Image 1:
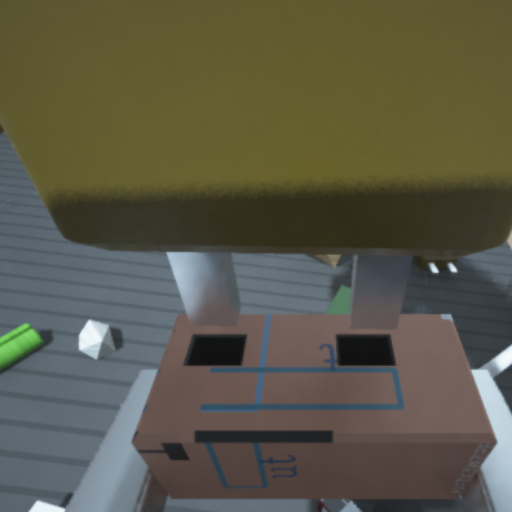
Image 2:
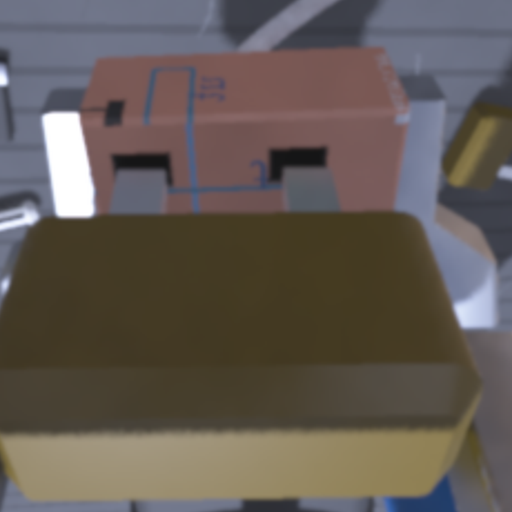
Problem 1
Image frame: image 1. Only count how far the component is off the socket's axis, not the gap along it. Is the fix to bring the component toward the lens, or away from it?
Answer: Toward the lens, 1.4 mm.
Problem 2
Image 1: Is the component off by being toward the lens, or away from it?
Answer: Away from the lens, 1.4 mm.
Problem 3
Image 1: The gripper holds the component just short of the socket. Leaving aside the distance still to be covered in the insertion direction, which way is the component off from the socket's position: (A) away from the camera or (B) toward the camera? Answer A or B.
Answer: A
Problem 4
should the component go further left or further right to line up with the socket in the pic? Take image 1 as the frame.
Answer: further left
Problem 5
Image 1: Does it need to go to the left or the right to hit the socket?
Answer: left
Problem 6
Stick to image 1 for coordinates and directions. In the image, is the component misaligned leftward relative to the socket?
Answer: No
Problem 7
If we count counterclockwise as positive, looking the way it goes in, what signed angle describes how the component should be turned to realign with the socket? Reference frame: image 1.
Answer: 2°
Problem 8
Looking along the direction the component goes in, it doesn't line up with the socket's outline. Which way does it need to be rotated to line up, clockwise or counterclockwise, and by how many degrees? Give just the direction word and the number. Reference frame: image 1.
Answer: counterclockwise 2
